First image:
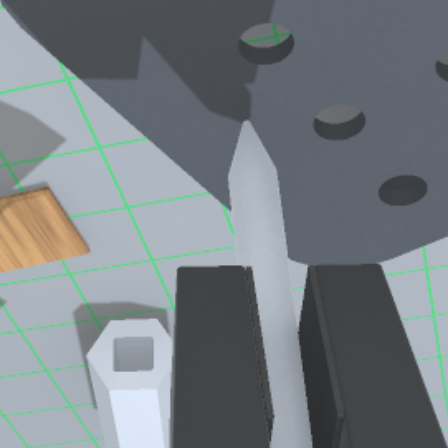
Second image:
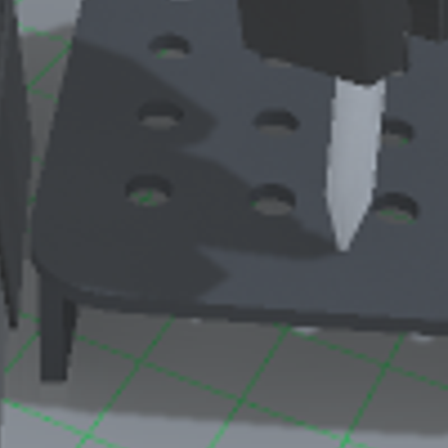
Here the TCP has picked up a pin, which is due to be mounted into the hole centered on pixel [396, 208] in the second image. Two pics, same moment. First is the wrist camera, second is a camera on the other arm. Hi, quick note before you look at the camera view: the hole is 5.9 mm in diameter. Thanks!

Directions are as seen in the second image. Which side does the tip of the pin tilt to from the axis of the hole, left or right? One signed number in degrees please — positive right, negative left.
1

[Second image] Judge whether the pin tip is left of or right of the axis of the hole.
left

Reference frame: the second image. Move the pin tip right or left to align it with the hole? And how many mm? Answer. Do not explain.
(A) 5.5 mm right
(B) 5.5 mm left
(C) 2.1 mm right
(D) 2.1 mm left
A

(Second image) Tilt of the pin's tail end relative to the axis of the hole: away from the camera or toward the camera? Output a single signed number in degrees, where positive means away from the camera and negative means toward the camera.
4

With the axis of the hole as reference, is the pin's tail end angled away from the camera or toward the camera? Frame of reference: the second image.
away

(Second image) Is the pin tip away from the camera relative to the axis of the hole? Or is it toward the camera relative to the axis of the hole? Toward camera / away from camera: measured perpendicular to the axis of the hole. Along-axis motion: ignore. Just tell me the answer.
toward

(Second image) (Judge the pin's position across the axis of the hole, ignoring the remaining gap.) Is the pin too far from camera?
No

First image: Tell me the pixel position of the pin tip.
[246, 123]

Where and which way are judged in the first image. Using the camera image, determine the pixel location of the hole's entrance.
[339, 122]

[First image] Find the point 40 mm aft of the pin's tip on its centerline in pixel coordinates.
[281, 427]

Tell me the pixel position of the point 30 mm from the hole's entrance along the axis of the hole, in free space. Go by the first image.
[362, 349]

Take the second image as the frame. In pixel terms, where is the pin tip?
[342, 248]

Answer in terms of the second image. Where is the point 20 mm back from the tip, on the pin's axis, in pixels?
[358, 107]

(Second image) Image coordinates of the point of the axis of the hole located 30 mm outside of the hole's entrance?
[428, 2]

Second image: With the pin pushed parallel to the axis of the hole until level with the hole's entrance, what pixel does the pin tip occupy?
[342, 250]

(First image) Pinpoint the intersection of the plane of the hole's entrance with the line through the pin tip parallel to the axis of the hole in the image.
[246, 121]
